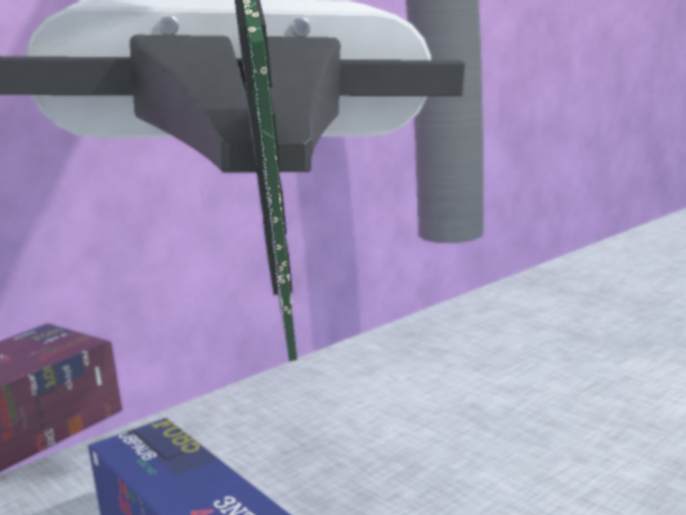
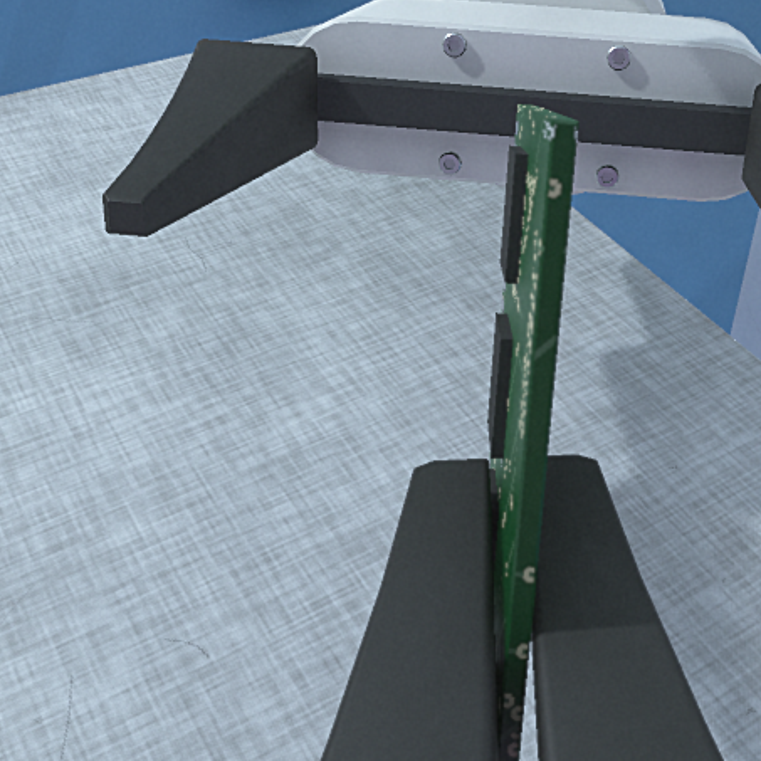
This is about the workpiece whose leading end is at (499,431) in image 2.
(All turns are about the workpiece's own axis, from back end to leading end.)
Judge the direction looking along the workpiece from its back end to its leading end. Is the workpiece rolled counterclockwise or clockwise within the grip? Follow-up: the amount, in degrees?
7 degrees clockwise

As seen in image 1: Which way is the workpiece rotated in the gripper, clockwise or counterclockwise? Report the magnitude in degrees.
7 degrees counterclockwise

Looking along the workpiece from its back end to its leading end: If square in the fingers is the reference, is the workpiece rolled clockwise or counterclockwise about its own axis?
clockwise

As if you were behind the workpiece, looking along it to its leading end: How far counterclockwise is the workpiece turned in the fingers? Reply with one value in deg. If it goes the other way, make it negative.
-7

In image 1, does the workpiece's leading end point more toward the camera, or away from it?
toward
